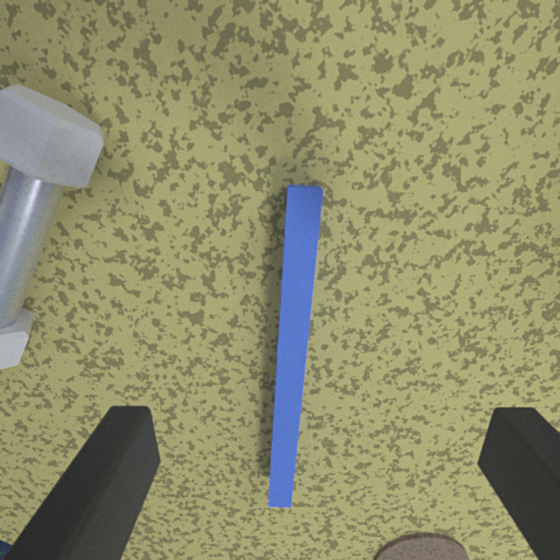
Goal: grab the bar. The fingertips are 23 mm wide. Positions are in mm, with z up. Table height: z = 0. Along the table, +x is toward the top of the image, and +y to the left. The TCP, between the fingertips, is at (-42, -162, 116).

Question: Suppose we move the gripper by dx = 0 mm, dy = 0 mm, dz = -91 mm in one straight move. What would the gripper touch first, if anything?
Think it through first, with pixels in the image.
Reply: Path of the gripper's tip: (318, 433) to (301, 302)
Height above the table: 116 mm to 25 mm
Nothing is in the way.
Answer: Nothing

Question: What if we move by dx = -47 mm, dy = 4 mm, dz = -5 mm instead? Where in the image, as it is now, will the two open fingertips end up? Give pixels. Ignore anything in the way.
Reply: (169, 518) and (431, 520)

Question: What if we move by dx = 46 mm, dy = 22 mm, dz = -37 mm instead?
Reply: (117, 248) and (385, 247)

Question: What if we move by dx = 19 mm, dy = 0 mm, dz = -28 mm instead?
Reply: (180, 328) and (447, 328)

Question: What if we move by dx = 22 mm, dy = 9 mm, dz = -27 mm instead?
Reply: (152, 322) and (425, 322)
